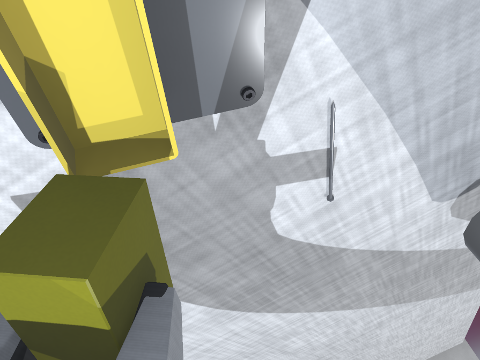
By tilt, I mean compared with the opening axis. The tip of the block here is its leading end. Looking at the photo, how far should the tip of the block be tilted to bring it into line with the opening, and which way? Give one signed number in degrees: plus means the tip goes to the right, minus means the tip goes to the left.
-27°
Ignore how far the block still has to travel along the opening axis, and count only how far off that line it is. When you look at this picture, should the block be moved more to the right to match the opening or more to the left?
left
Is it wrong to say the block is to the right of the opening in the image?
No
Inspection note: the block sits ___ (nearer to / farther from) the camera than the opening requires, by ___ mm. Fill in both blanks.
Farther from, 43.3 mm
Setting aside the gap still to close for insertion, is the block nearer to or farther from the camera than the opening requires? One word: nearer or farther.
farther
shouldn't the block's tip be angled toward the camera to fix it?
yes
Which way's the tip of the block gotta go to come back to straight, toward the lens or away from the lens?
Toward
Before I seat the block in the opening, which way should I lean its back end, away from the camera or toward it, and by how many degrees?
Away from the camera, by 8 degrees.
